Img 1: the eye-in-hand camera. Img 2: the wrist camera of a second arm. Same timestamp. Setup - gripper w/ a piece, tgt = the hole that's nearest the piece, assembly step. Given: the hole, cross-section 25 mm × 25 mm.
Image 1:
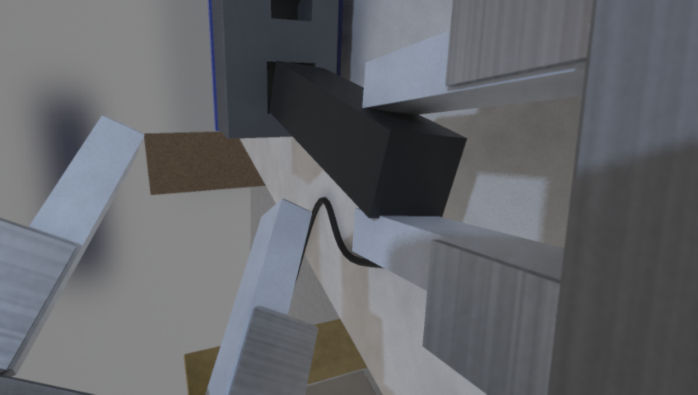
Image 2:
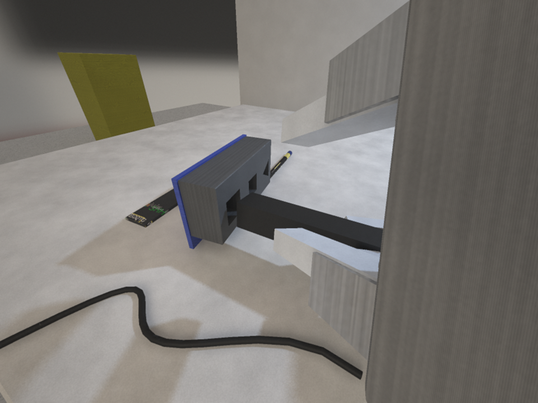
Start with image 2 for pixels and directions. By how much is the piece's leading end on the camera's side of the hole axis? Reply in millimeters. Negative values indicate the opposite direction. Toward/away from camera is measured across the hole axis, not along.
0

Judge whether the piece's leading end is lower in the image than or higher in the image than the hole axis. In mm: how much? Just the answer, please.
0 mm

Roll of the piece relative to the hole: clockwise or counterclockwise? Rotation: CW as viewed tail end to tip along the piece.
clockwise

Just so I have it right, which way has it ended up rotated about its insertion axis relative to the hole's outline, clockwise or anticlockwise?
Clockwise

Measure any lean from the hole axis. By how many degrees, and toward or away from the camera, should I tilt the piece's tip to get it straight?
6 degrees, toward the camera.

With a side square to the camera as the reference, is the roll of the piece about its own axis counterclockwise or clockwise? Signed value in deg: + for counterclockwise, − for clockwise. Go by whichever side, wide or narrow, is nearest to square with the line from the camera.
+34

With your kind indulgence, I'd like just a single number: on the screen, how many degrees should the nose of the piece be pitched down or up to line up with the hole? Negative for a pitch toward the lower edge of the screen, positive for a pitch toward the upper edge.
-4°
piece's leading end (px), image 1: (297, 89)
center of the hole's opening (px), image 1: (291, 88)
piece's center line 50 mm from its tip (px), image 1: (335, 117)
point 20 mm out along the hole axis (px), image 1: (304, 91)
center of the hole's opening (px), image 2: (234, 207)
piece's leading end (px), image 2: (244, 209)
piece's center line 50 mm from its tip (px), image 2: (297, 226)
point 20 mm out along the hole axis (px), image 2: (254, 212)
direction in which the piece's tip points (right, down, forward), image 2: [-0.89, -0.27, 0.36]
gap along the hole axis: 10 mm
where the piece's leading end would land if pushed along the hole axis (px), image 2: (234, 206)
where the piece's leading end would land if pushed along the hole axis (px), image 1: (290, 88)
